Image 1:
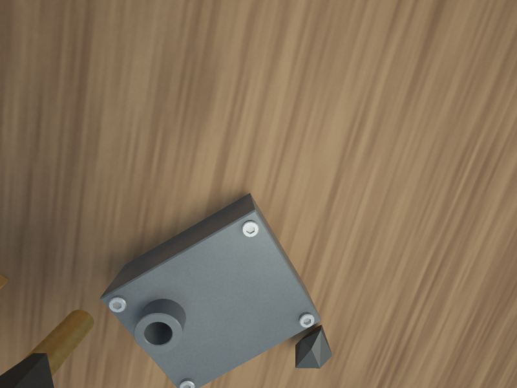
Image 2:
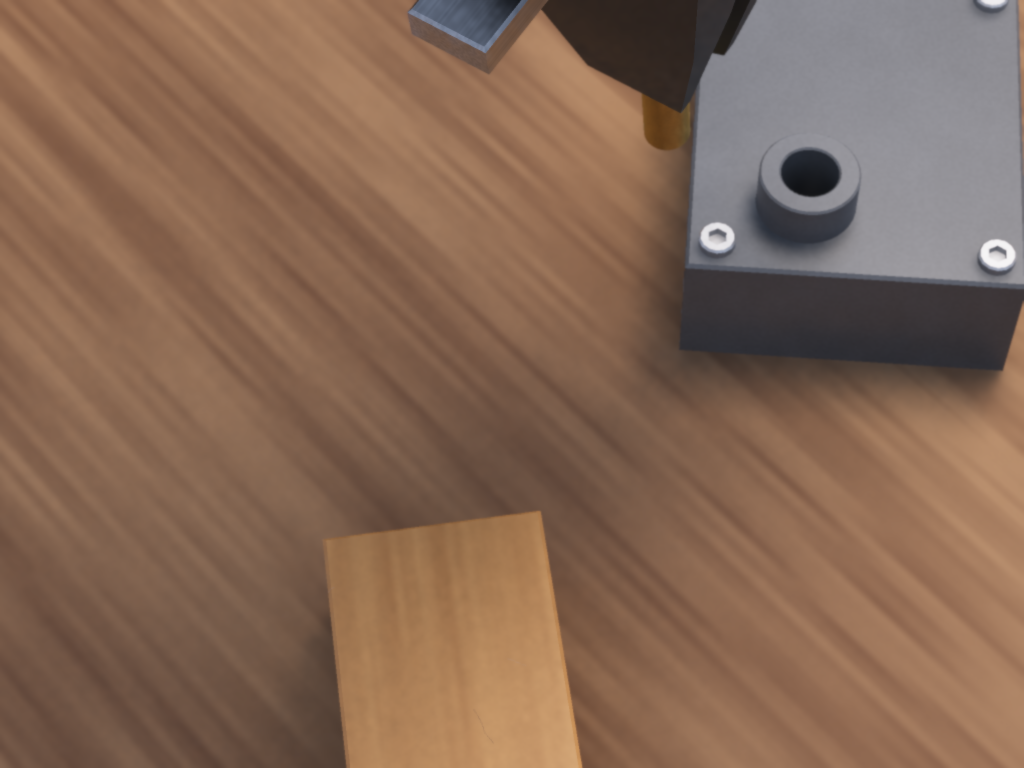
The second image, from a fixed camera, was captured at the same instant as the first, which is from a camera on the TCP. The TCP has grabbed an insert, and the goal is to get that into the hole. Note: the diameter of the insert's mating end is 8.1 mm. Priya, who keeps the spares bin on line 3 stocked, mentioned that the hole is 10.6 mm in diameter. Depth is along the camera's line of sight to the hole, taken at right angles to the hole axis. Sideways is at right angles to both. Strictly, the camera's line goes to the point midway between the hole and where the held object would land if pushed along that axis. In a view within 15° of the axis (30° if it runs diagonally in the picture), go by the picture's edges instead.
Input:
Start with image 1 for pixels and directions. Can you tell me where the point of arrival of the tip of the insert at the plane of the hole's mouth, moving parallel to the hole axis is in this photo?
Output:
x=104, y=290
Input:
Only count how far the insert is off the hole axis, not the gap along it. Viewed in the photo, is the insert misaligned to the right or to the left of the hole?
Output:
Left
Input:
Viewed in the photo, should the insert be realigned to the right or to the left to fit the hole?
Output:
Right
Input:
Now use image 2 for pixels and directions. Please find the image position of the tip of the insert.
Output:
x=667, y=130
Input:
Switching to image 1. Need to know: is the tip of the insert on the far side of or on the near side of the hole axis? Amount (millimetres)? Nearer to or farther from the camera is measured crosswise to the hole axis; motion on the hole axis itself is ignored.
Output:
9 mm to the near side
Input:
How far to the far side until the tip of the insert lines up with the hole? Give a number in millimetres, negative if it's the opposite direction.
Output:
9
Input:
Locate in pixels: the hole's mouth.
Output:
x=158, y=334
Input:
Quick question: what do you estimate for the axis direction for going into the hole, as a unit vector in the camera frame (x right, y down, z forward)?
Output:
[-0.10, -0.24, 0.97]
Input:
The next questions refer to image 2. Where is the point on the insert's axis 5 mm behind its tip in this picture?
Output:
x=666, y=114
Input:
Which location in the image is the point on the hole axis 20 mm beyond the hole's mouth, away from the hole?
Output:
x=820, y=102
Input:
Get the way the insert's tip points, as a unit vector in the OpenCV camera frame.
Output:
[0.09, 0.45, 0.89]
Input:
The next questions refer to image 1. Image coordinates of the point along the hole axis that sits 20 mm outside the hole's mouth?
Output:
x=142, y=380
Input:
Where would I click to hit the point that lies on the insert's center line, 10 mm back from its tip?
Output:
x=57, y=346
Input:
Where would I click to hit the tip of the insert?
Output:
x=80, y=321
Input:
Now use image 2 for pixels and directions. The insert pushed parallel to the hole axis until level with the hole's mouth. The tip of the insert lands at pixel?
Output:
x=664, y=186
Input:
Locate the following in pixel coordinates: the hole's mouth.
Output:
x=810, y=172
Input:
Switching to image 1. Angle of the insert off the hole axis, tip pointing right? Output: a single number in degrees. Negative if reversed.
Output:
5
